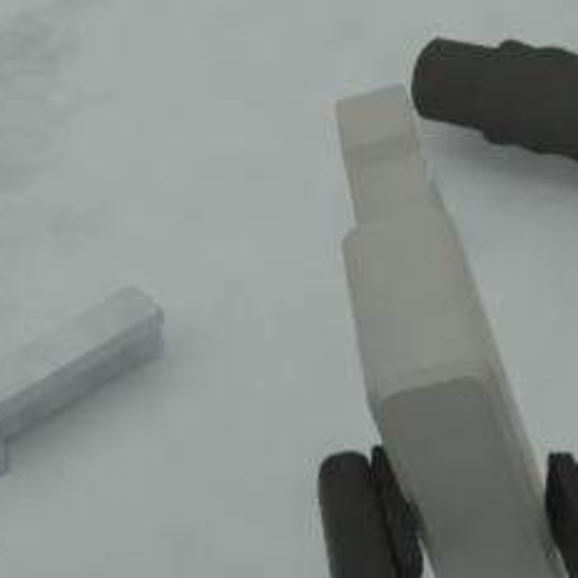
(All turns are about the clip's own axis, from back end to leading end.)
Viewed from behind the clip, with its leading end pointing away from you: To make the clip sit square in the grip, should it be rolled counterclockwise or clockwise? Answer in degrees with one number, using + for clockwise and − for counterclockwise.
20

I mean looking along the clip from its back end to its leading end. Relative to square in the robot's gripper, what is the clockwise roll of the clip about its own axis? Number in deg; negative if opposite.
-20
